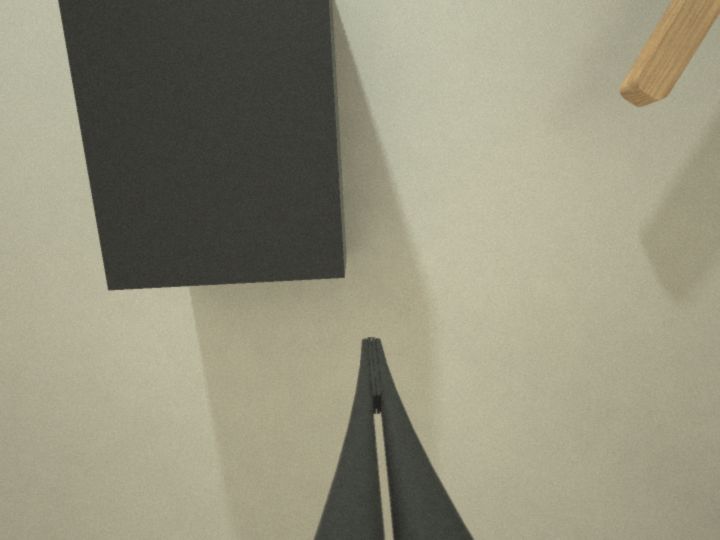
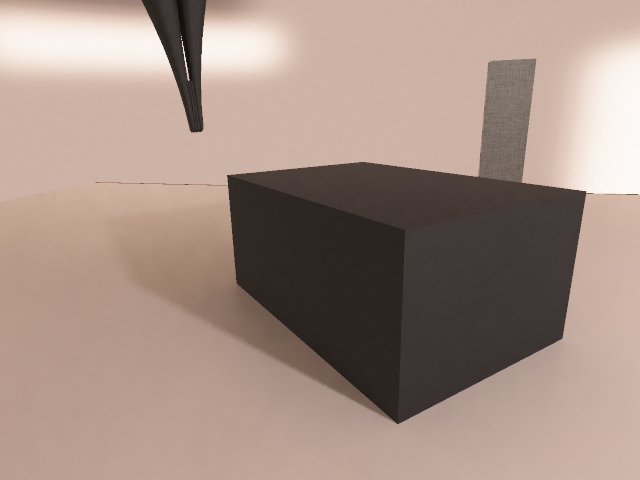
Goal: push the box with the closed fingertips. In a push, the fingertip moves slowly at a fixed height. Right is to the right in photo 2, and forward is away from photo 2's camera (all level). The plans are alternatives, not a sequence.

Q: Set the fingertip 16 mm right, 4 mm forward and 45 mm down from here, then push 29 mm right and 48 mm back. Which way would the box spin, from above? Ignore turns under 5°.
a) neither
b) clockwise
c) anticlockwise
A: c

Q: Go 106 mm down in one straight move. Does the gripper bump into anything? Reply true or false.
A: false

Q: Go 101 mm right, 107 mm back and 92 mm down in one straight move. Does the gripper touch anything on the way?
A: Yes

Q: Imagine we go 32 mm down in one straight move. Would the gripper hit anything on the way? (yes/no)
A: no

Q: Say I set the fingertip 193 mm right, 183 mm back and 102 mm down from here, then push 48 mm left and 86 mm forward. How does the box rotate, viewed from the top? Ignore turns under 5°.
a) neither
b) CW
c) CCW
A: a

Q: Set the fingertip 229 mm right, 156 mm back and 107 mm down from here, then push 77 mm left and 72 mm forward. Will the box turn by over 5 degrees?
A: No.
